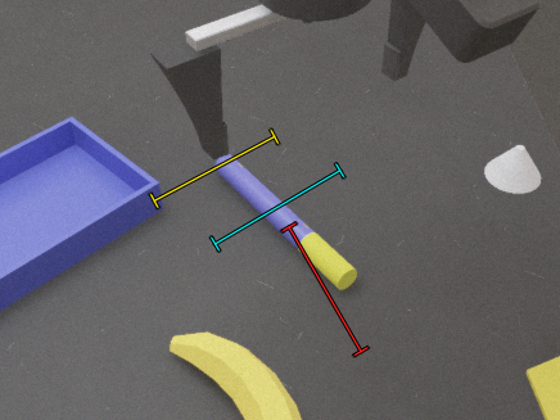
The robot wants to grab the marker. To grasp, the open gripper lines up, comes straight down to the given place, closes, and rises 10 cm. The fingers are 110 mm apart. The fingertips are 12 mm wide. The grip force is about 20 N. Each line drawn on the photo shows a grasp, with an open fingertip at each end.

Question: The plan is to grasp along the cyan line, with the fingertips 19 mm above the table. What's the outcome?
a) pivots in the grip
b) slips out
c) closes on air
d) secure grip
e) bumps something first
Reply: c
